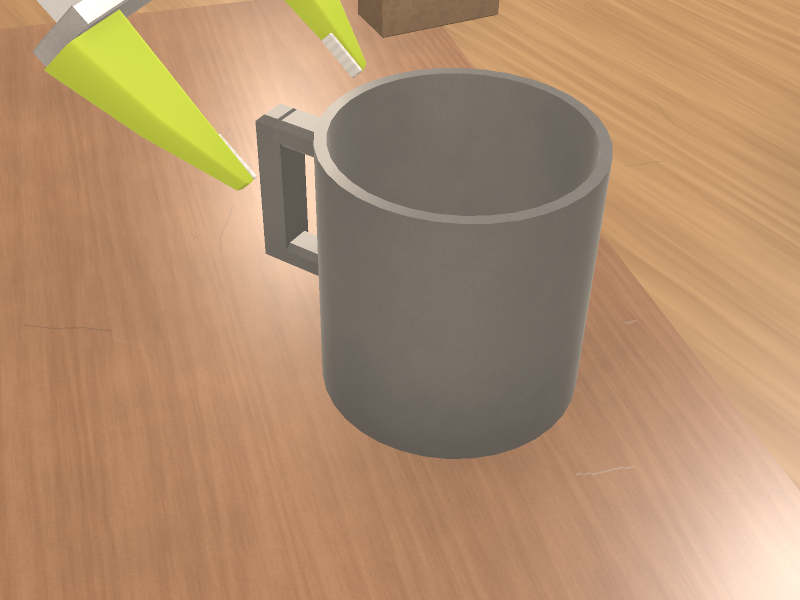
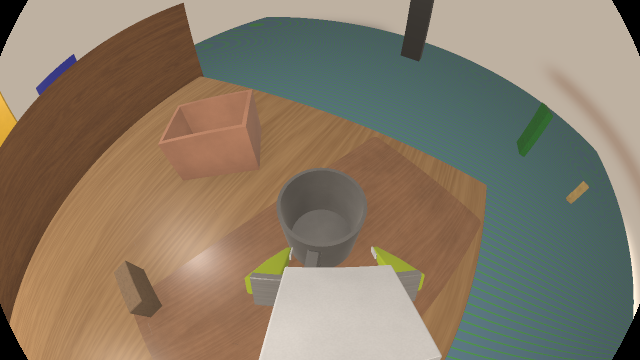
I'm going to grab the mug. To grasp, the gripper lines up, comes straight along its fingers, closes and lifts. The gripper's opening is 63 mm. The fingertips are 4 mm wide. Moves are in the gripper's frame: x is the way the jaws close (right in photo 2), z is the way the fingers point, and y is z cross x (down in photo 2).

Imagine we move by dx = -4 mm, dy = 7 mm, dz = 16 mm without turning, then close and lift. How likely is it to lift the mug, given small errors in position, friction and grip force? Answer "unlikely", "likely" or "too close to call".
likely
